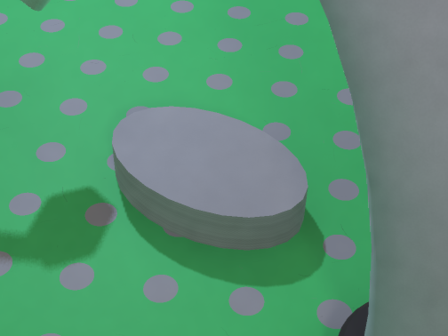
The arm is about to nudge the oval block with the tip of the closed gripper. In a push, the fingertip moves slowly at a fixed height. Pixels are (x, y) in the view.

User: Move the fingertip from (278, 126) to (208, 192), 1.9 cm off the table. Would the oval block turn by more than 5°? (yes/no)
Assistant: yes
